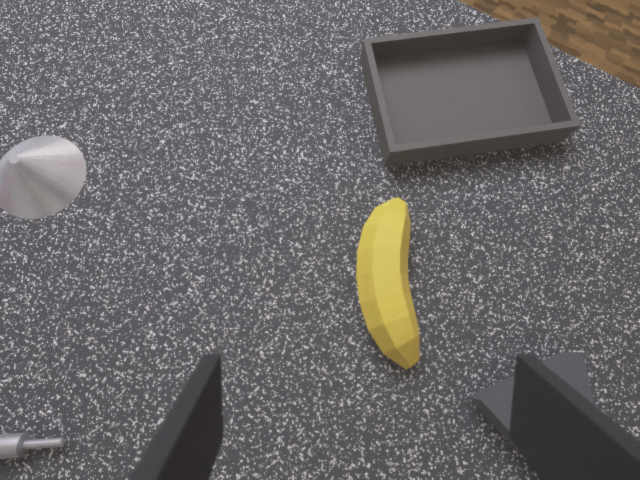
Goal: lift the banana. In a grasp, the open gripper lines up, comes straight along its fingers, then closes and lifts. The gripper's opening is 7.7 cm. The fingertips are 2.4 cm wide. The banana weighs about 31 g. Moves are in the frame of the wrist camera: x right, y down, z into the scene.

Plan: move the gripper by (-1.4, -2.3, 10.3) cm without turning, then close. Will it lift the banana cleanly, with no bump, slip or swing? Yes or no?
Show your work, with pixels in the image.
Open fingertips: (244, 273) and (390, 274)
Their height above the table: 1.0 cm
Way in: a finger hits the banana at (398, 306).
Answer: No
